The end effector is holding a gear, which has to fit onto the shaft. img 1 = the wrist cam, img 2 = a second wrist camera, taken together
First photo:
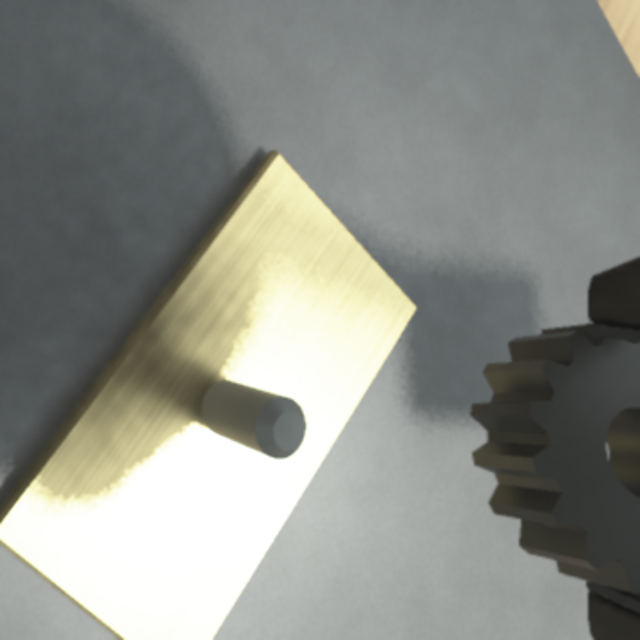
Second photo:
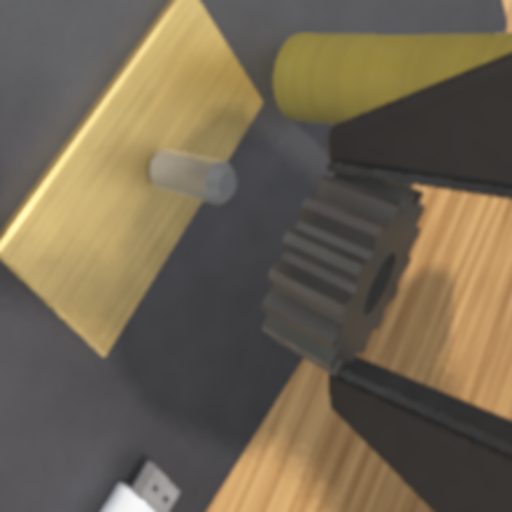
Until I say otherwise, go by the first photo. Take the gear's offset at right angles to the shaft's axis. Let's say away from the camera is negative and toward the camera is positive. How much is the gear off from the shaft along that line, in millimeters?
-20 mm

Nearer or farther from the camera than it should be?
farther

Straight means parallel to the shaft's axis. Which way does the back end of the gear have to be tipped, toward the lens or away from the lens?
Away from the lens

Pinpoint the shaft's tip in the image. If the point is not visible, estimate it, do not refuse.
[289, 430]

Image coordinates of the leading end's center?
[574, 448]

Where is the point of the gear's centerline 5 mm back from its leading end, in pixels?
[609, 451]

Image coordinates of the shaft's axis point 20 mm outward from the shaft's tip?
[388, 465]

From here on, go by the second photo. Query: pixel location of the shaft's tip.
[227, 184]

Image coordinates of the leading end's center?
[311, 252]

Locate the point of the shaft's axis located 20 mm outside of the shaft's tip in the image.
[321, 208]

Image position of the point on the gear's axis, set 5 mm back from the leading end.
[345, 268]

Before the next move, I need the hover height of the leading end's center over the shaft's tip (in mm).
30 mm

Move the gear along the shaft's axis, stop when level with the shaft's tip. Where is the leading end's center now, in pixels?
[161, 204]

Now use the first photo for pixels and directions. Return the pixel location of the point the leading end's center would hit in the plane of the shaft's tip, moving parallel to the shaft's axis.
[394, 403]

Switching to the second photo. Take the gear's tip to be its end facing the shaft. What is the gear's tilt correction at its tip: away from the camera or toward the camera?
The tip needs 12° away from the camera.

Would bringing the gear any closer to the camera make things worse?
Yes

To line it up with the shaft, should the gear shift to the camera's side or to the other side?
the other side
